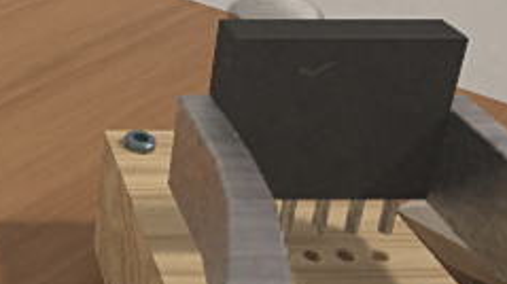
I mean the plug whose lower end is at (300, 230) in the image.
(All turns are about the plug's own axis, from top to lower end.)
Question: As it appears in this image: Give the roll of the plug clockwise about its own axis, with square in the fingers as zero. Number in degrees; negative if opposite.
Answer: 0
